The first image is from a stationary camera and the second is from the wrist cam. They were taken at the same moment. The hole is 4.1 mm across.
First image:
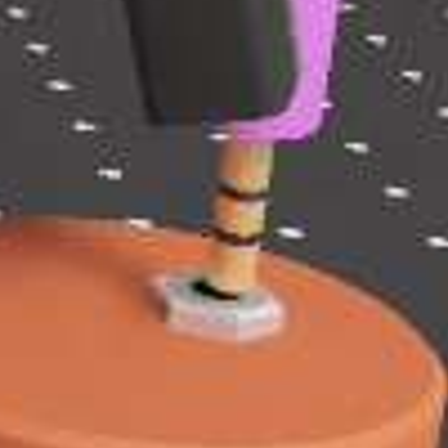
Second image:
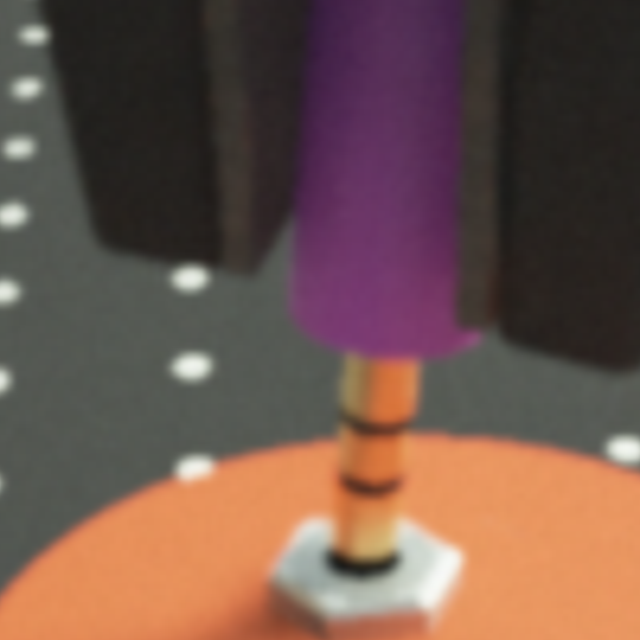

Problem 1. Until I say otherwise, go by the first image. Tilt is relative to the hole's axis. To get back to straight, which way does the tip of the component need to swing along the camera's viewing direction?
Toward the camera
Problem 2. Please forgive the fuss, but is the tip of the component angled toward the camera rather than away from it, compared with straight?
No
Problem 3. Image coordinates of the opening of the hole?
(217, 290)
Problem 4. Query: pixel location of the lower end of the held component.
(228, 288)
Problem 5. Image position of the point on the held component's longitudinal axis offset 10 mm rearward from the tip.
(246, 163)
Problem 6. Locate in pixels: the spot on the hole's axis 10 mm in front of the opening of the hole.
(237, 161)
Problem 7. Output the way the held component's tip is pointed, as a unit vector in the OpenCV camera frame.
[-0.08, 0.91, 0.41]
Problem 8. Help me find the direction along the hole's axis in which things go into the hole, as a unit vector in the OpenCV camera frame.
[-0.11, 0.94, 0.31]
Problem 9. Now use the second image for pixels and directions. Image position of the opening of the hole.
(362, 559)
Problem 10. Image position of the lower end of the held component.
(362, 546)
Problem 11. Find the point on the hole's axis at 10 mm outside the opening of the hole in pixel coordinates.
(358, 390)
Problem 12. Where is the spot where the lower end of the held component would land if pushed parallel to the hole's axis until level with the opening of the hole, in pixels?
(362, 550)
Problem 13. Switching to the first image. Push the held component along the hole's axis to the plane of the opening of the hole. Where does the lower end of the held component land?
(228, 291)
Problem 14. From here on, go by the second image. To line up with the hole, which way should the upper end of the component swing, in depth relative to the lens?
Away from the lens
